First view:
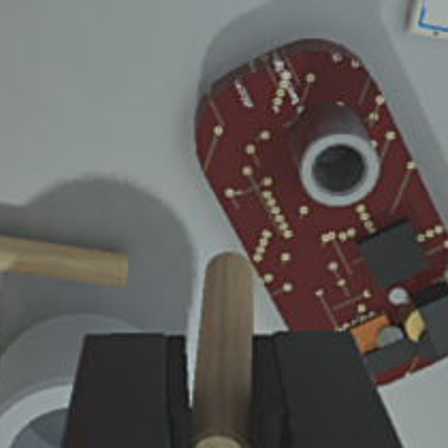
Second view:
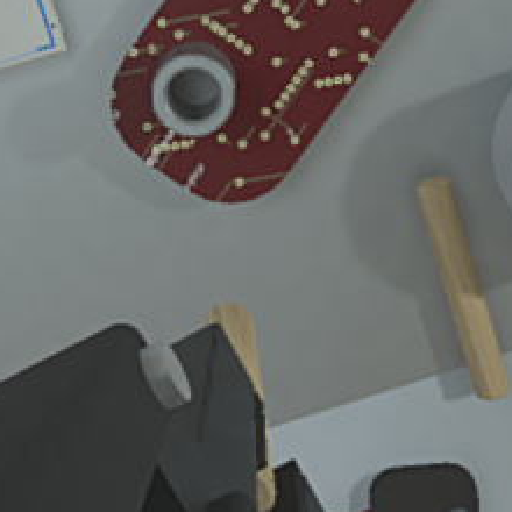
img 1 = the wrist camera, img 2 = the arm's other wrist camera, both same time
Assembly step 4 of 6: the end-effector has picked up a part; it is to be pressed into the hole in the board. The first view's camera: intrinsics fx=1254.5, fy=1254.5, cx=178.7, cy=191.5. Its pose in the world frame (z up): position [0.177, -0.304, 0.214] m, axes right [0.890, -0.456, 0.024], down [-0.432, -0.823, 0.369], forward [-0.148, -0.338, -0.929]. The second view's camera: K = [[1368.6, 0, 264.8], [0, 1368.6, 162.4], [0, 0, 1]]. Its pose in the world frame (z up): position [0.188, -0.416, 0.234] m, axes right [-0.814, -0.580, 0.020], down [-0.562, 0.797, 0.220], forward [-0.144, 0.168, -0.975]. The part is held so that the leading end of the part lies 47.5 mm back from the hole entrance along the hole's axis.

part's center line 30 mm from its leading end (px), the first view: (222, 396)
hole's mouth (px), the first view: (339, 170)
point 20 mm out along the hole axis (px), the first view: (359, 217)
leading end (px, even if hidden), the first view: (229, 272)

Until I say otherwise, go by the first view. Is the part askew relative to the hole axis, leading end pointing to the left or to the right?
right
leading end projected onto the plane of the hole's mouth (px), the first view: (211, 145)
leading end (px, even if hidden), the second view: (228, 323)

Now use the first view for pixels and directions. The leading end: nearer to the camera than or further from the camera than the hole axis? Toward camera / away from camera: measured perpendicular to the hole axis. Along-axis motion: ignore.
nearer

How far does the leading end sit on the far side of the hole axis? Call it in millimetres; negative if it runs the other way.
-10
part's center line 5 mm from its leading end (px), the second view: (229, 339)

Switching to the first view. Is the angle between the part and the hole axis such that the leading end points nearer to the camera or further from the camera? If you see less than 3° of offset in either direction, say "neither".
neither

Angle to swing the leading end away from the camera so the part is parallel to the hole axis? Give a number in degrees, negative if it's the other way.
-1.4
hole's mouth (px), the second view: (192, 96)
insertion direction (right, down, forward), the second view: [-0.02, -0.22, 0.98]
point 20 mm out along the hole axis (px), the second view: (188, 120)
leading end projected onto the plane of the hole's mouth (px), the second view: (230, 223)

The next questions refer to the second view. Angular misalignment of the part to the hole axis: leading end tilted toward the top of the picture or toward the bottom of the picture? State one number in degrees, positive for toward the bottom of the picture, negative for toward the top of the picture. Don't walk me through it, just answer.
-4.5
